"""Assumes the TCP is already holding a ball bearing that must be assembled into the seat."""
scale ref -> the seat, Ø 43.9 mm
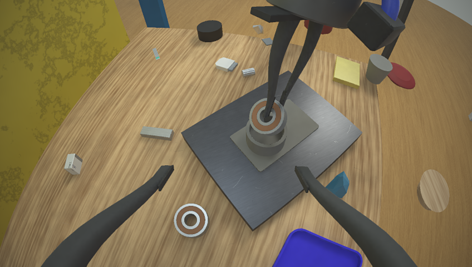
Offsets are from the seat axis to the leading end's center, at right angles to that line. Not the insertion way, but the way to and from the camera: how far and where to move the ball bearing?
4.5 mm closer to the camera

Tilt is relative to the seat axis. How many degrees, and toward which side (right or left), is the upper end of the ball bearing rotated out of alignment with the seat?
20° to the left

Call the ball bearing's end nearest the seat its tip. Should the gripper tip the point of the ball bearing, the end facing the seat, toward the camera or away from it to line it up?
Toward the camera

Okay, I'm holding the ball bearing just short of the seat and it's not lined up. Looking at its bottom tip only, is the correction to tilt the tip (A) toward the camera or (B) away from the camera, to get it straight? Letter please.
A

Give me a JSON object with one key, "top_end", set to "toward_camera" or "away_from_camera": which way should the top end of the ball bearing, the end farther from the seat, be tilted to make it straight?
{"top_end": "away_from_camera"}

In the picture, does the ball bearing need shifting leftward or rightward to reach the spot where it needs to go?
It needs shifting leftward.

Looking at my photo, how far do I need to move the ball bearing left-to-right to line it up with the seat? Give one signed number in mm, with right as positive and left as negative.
-2.4 mm
